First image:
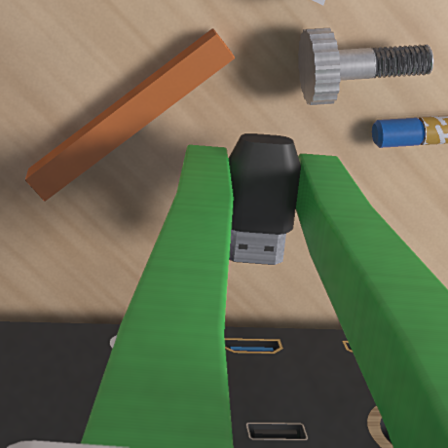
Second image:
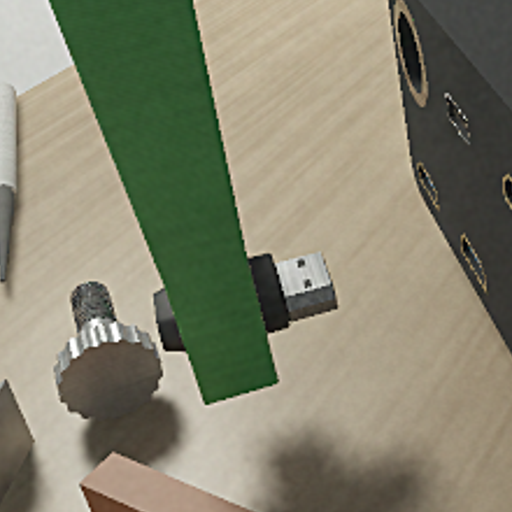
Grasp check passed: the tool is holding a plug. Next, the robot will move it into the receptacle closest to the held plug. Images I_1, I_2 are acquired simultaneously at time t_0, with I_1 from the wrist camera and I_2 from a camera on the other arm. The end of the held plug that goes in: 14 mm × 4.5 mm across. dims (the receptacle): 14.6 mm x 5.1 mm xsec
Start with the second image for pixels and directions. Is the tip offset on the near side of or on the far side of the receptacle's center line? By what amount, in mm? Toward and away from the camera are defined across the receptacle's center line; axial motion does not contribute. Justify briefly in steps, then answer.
The second image: tip at (328, 276), receptacle at (473, 260)
The first image: tip at (253, 259), receptacle at (252, 345)
Let g be the gap along the axis, d the offset away from the second image's camera, and s the offset downward in the second image
s ≈ -4.6 mm
In the second image it looks 26.9 mm out along the axis: 0.98 g + 0.21 d = 26.9
In the first image it looks -2.1 mm across the axis (right is positive): 0.65 d - 0.76 s = -2.1
Solving: g = 29.3 mm, d = -8.6 mm
Answer: Near side, 8.6 mm
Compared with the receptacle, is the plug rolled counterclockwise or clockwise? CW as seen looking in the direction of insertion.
Clockwise
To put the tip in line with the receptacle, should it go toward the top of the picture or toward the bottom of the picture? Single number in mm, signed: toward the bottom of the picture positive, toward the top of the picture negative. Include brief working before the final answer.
Tip at (328, 276), receptacle at (473, 260)
Gap along the axis ≈ 29.3 mm
Pushed straight in, it lands at (476, 235)
Its miss has a component of 22.7 px toward the top of the picture
Scale that way ≈ 4.98 px/mm
Offset = 22.7 / 4.98 = 4.6 mm
Answer: 4.6
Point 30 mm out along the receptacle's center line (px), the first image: (264, 241)
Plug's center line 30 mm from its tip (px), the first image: (266, 141)
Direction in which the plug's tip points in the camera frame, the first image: [-0.08, 0.96, 0.27]
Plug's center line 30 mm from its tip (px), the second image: (163, 321)
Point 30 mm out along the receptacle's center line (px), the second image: (328, 300)
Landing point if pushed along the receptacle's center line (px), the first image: (241, 365)
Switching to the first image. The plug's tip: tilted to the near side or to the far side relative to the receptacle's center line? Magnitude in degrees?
0°
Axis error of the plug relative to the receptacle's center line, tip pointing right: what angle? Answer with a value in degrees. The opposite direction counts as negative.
0
